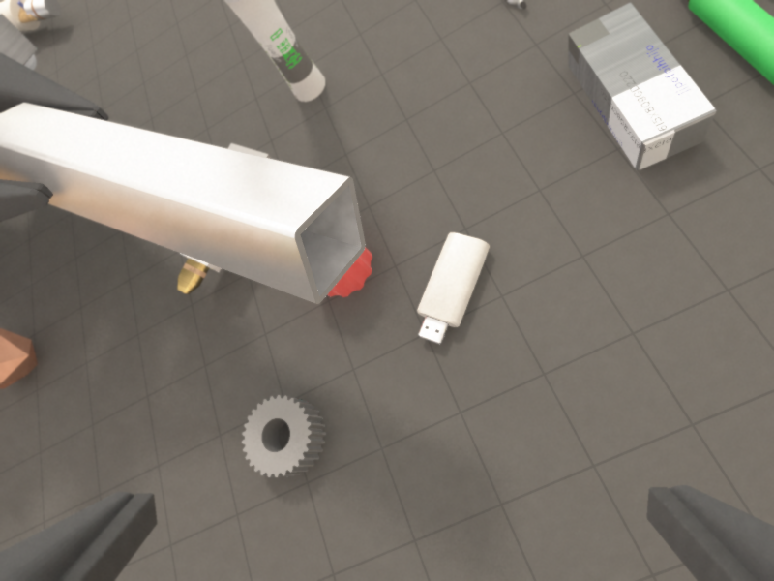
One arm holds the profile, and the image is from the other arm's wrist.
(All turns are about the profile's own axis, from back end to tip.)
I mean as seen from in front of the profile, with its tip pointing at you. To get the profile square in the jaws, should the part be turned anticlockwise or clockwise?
Anticlockwise
